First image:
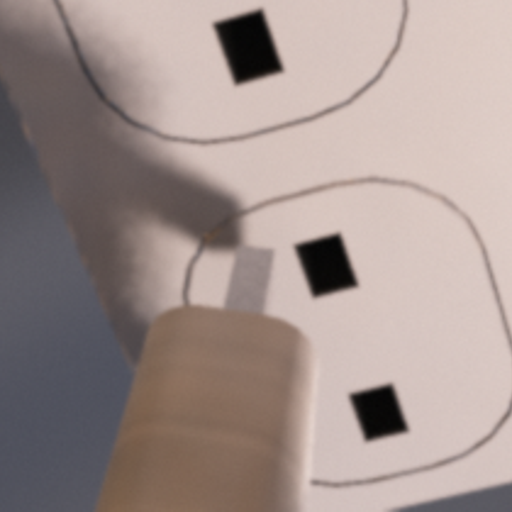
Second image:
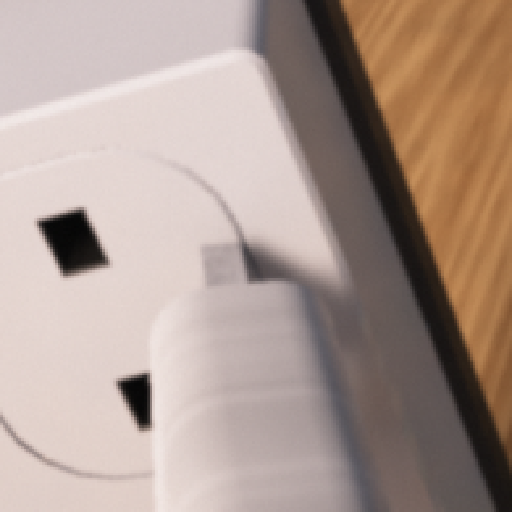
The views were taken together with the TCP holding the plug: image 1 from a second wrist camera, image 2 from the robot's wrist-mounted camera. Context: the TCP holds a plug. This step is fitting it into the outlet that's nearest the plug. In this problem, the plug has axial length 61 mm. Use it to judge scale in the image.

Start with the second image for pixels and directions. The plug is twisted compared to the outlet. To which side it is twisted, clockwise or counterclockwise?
Clockwise
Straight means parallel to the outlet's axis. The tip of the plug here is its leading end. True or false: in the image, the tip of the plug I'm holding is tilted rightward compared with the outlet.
False
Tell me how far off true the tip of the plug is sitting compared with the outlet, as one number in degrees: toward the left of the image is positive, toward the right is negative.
10°
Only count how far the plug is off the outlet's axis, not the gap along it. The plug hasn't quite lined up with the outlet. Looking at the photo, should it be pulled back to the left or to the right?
It should be pulled back to the left.
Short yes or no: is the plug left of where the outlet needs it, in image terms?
No
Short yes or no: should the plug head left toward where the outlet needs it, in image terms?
Yes
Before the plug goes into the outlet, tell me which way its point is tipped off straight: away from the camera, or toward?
Away
